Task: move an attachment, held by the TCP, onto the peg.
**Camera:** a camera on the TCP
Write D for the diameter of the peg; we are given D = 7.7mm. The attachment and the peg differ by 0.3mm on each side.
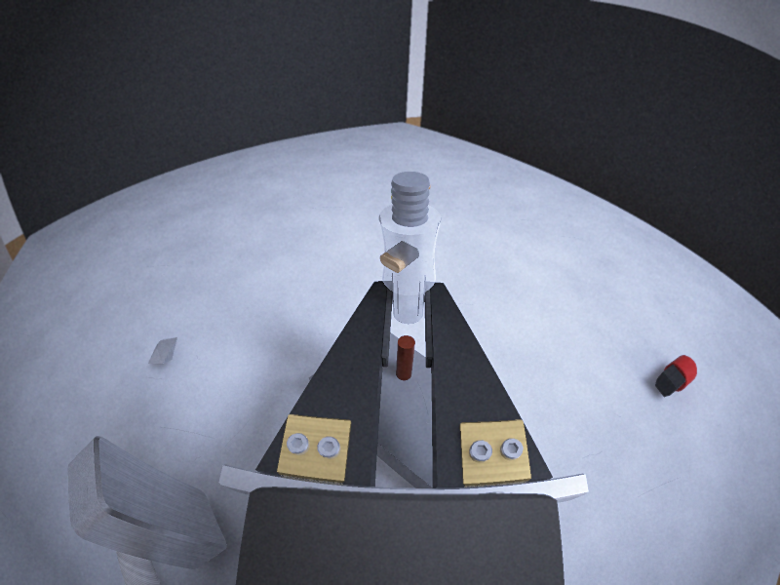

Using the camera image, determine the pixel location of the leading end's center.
x=408, y=312

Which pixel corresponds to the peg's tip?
x=406, y=341

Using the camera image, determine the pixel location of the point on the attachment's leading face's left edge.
x=392, y=311

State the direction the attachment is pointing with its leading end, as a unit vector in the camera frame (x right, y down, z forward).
[0.00, 0.70, 0.71]

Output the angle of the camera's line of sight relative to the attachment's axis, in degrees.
41°

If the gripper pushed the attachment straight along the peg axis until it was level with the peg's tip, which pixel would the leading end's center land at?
x=405, y=341

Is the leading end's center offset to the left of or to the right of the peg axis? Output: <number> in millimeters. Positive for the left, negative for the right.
0.3

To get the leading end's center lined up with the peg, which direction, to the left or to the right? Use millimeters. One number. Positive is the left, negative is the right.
-0.3

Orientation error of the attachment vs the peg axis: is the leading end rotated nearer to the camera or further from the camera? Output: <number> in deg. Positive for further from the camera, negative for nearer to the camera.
6

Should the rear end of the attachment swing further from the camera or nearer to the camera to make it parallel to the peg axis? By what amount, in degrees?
Further, 6°

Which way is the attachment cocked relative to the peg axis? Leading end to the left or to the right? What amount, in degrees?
Right, 2°
